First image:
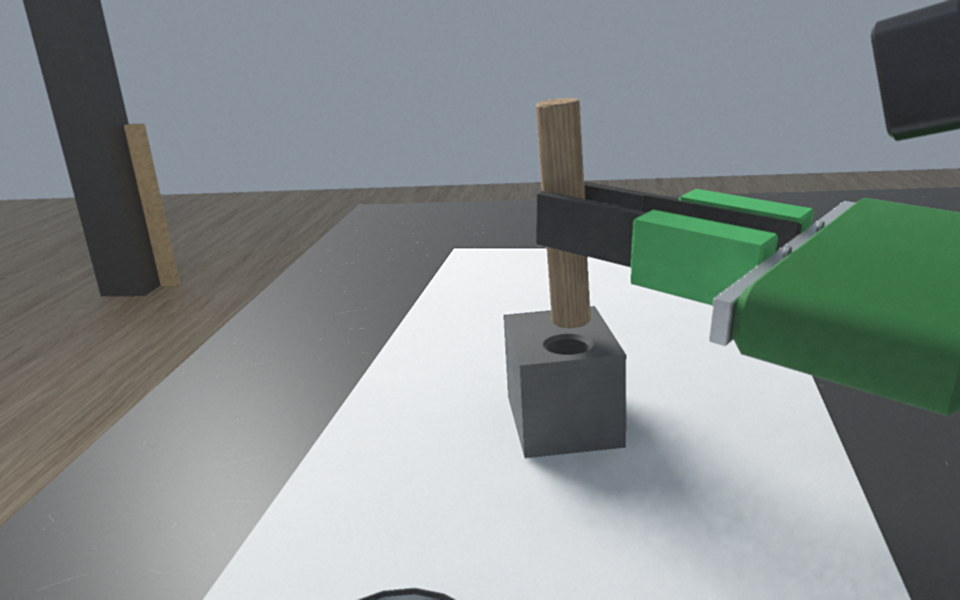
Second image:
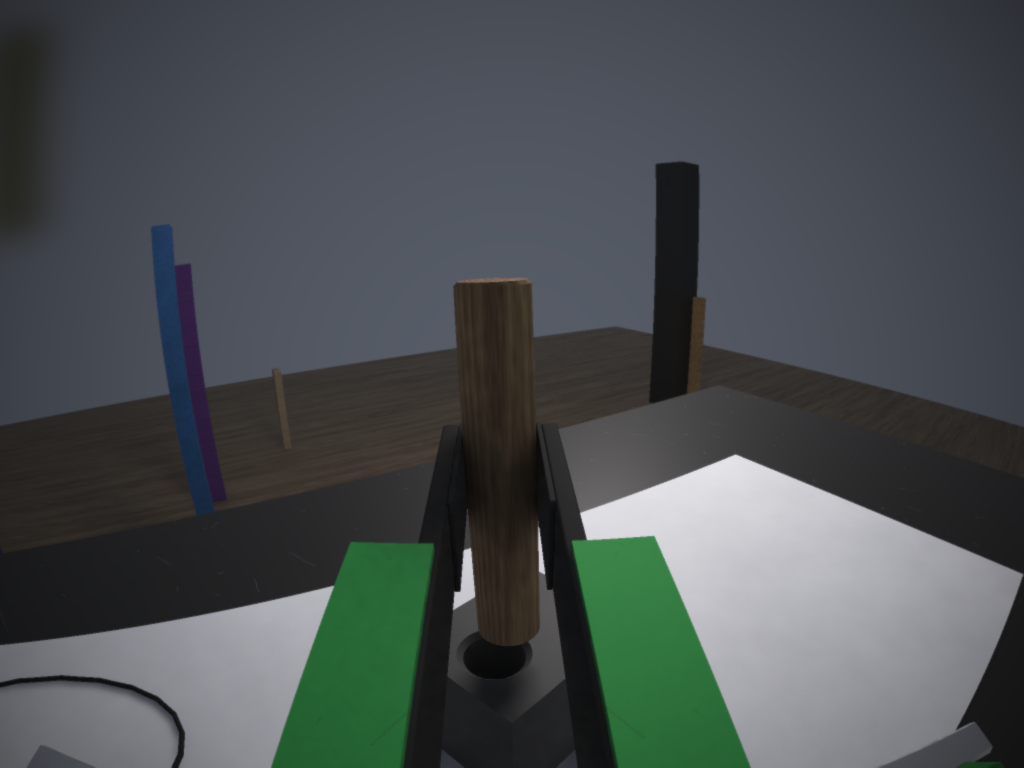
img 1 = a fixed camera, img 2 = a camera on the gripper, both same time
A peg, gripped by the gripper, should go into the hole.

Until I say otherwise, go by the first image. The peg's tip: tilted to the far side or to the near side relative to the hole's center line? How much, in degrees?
0°

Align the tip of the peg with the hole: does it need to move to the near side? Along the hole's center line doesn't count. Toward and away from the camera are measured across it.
Yes

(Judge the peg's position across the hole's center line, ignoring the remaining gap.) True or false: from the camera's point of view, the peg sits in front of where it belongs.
False
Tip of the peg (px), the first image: (571, 320)
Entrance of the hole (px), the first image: (567, 343)
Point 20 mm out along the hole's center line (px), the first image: (566, 303)
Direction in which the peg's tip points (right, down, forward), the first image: [0.10, 0.93, 0.36]
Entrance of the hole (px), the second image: (494, 652)
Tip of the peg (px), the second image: (509, 628)
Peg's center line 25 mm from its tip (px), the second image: (505, 559)
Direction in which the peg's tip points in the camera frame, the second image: [0.04, 0.97, 0.25]
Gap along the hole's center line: 10 mm
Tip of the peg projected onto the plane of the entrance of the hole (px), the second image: (509, 650)
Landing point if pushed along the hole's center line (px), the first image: (571, 339)

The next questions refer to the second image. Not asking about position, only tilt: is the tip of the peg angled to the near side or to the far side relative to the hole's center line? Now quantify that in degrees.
Near side, 2°

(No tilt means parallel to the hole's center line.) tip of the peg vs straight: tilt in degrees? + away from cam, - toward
-2°
